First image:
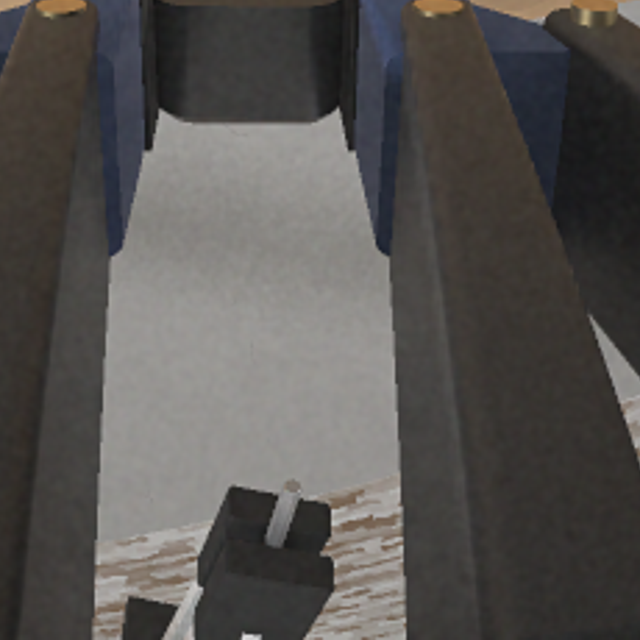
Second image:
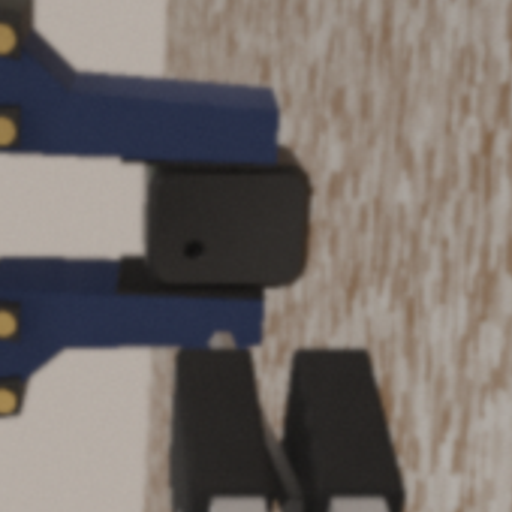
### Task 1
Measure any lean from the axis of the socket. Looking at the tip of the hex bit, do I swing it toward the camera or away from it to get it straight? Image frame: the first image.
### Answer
Away
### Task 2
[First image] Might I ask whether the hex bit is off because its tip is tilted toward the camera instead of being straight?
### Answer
Yes
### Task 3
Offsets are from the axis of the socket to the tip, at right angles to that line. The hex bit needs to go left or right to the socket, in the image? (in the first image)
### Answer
Left
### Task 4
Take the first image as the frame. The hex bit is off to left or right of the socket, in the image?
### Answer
Right
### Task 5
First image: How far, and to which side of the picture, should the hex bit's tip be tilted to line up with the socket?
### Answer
9° to the left
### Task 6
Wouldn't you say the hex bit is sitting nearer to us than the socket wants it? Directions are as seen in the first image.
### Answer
Yes
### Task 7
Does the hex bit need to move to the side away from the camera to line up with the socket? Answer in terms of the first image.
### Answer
Yes
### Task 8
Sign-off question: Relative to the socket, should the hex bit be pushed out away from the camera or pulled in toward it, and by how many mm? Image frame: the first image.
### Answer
Out away from the camera, 3.0 mm
